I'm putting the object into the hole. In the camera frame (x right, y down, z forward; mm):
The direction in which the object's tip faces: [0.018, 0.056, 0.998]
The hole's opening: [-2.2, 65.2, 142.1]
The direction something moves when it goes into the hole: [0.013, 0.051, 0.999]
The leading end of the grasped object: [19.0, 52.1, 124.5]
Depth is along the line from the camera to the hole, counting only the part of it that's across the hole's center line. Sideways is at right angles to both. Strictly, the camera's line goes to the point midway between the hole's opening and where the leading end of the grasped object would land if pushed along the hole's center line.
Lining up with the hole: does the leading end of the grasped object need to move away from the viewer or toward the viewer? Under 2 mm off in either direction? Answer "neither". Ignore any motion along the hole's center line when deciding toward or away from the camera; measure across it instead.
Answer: away
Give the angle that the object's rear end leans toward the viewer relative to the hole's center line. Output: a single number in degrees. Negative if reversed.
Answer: 0
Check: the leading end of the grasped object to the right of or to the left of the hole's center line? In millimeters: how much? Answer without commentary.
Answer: right, 23 mm
